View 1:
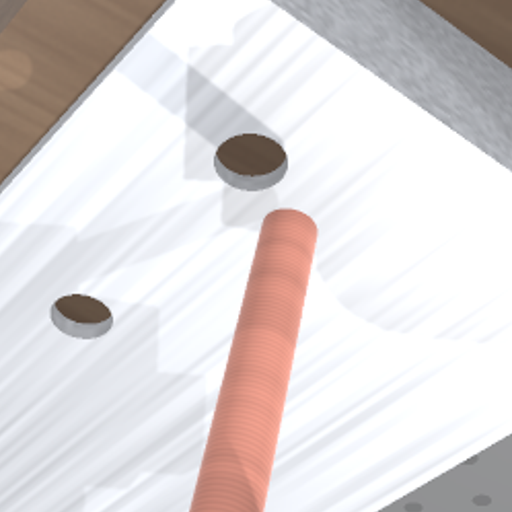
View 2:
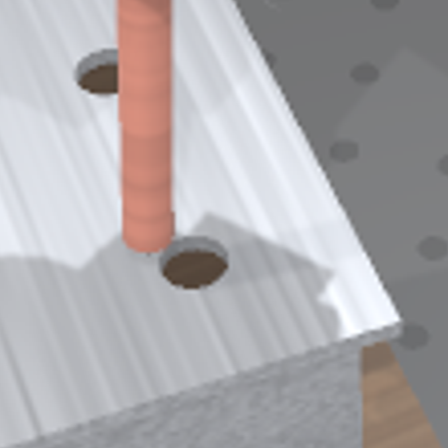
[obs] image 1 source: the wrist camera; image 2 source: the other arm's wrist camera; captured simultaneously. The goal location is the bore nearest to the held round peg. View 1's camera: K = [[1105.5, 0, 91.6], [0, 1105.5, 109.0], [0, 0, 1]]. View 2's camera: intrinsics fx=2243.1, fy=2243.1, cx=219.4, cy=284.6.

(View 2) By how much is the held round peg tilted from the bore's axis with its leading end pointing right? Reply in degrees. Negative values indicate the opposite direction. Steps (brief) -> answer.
Leading end at (148, 241)
20 mm back along its center line: (145, 78)
If it were straight, that would be at (129, 98)
The difference has a component of 18.8 px right
At about 11.01 px/mm, that's 18.8 / 11.01 = 1.7 mm
Its back end leans asin(1.7 / 20) = 5° that way, so its leading end points left
=> -5
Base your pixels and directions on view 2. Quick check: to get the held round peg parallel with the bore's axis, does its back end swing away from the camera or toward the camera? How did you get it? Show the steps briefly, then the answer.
If it were straight, the held round peg would be seen about 41° from end-on
It's seen about 48° from end-on
Its back end leans 48 - 41 = 7° away from the camera, so its leading end points toward the camera
=> Toward
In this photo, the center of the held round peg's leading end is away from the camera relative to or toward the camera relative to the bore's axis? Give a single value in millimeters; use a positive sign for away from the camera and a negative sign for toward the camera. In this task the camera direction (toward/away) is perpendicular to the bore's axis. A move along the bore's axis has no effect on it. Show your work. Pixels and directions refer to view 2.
View 2: leading end at (148, 241), bore at (193, 261)
View 1: leading end at (290, 224), bore at (250, 162)
Let g be the gap along the axis, d the offset away from view 2's camera, and s the offset to the right in view 2
s ≈ -4.2 mm
In view 2 it looks 2.5 mm out along the axis: 0.64 g + 0.77 d + 0.01 s = 2.5
In view 1 it looks 3.9 mm across the axis (right is positive): -0.78 d - 0.63 s = 3.9
Solving: g = 5.9 mm, d = -1.6 mm
=> -1.6
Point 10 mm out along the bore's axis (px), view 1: (247, 234)
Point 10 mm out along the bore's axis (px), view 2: (186, 195)
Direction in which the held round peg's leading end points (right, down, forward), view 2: [-0.01, 0.73, 0.69]
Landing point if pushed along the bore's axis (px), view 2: (153, 279)
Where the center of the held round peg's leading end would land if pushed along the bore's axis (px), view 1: (290, 183)
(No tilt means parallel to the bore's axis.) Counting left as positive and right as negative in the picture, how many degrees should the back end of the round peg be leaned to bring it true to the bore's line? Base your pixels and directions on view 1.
-8°
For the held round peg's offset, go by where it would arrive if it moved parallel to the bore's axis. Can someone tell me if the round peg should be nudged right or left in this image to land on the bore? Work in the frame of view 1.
It should be nudged left.
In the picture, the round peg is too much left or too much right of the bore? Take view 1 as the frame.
Too much right
